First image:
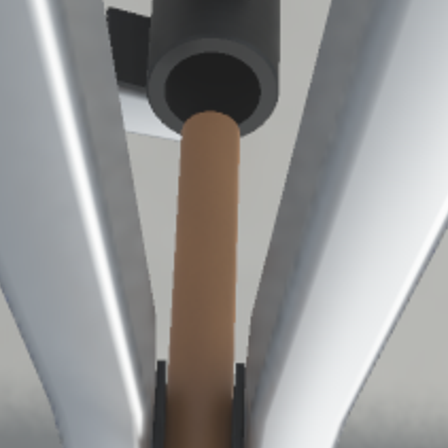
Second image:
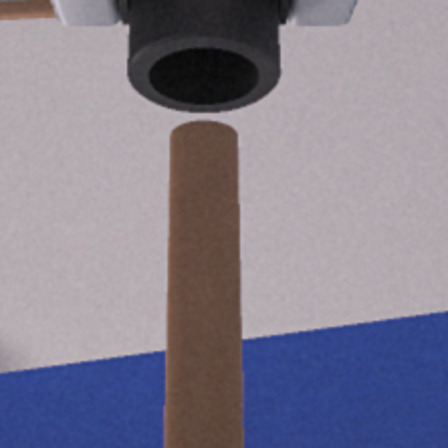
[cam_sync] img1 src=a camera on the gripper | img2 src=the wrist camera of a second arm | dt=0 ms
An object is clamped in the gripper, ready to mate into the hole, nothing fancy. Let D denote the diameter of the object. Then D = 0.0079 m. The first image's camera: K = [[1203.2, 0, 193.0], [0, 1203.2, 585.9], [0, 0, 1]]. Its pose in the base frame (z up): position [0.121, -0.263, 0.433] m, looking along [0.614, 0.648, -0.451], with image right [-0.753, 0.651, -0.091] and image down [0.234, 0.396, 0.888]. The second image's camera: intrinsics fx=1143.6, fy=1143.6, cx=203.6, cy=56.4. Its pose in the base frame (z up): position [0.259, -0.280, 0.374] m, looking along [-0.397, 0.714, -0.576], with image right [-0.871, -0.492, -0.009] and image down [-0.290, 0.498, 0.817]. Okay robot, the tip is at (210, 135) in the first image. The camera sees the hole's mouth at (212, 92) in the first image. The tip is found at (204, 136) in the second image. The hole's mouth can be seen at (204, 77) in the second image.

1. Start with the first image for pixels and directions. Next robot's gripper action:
It's lined up and straight, so slide it straight in.
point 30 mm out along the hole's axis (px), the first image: (205, 262)
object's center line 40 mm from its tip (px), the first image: (200, 379)
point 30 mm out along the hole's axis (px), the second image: (204, 322)
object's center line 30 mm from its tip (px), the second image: (204, 398)
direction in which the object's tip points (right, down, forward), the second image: [0.00, -0.85, 0.53]
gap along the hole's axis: 8 mm
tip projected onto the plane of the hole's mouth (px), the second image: (204, 77)
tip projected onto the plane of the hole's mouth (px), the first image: (212, 92)

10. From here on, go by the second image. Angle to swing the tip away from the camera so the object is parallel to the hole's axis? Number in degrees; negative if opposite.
0

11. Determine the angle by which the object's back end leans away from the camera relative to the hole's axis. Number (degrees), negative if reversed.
0
